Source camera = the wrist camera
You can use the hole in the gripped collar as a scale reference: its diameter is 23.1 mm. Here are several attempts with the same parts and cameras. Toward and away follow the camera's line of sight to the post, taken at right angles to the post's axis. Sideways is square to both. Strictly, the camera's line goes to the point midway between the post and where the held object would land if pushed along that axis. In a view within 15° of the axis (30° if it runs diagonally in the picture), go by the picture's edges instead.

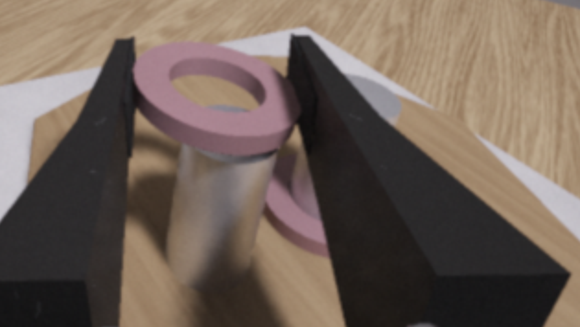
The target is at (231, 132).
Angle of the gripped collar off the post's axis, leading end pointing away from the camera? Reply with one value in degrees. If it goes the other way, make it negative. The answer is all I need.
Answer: -1.3
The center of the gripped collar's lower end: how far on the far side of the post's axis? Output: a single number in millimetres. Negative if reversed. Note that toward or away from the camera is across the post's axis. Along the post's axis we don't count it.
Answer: 3.7
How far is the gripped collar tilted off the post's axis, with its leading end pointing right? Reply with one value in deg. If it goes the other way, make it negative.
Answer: -4.6
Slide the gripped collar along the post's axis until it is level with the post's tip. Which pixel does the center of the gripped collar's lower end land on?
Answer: (209, 118)

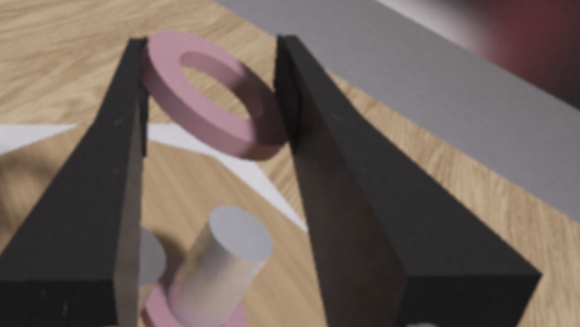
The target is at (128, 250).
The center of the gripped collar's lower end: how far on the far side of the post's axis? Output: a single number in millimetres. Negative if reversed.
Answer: -1.7
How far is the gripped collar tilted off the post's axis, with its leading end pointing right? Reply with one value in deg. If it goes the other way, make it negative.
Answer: -8.0
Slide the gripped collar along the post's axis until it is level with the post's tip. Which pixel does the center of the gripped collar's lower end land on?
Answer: (127, 255)

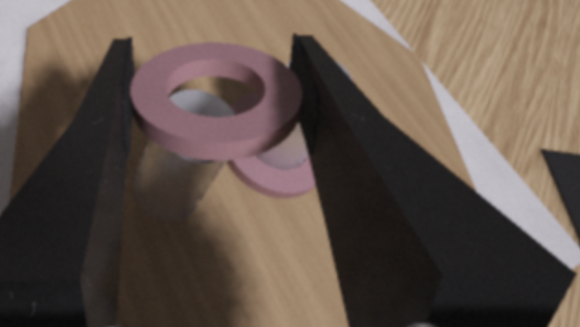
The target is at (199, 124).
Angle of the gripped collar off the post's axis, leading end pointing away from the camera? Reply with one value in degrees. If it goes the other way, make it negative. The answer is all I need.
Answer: -14.0
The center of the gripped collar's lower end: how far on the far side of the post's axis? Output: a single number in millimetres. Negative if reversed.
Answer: -4.9
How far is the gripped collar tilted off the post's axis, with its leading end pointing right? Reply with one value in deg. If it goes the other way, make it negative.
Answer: 20.2
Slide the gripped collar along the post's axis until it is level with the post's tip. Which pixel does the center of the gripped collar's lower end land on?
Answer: (195, 140)

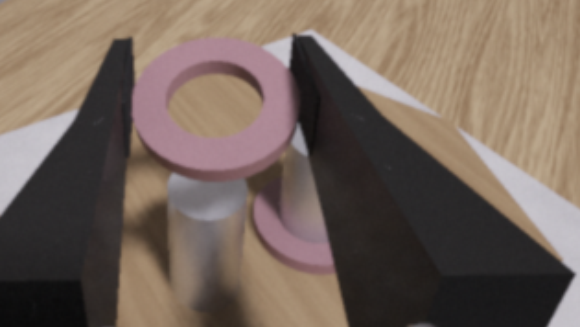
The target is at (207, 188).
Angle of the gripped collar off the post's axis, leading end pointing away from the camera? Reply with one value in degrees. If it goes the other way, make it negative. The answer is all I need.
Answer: 13.6
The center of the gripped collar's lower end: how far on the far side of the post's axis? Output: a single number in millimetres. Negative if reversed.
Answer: -4.9
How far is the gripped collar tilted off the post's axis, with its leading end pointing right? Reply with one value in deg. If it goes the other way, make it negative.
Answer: 3.6
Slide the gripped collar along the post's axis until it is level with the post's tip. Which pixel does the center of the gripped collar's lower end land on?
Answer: (212, 202)

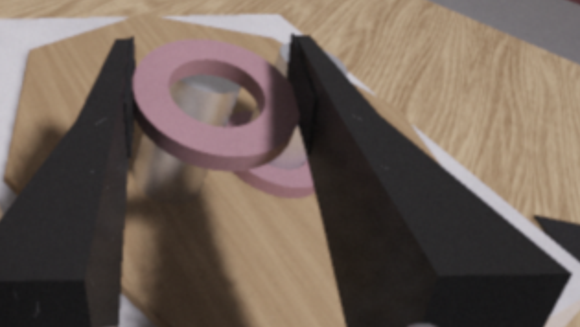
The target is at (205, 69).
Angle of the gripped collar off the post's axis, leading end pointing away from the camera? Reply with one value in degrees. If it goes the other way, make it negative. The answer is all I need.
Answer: 9.5
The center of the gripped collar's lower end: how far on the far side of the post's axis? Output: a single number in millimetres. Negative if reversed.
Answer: -23.3
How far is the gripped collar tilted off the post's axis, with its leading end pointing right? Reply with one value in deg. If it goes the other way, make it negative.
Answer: 3.5
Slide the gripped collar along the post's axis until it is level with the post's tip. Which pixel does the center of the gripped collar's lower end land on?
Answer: (207, 120)
